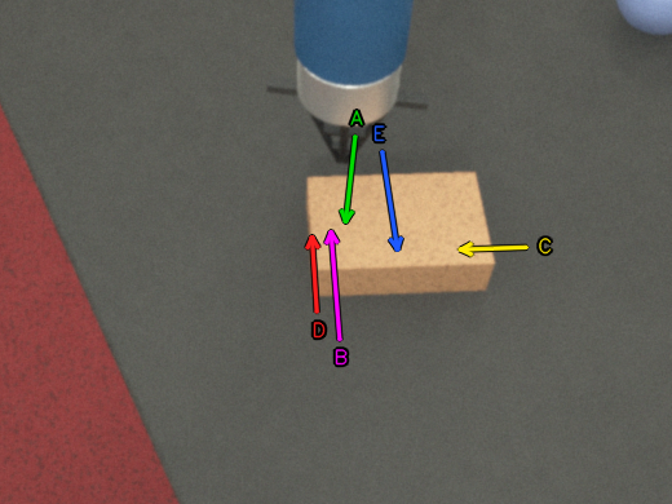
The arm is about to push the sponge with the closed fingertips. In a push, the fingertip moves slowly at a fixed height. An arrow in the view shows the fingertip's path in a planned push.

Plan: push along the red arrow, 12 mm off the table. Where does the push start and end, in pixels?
From (316, 311) to (312, 237)

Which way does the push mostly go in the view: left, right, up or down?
up

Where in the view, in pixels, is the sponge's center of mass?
(395, 233)

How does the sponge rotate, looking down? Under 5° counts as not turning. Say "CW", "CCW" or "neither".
CW
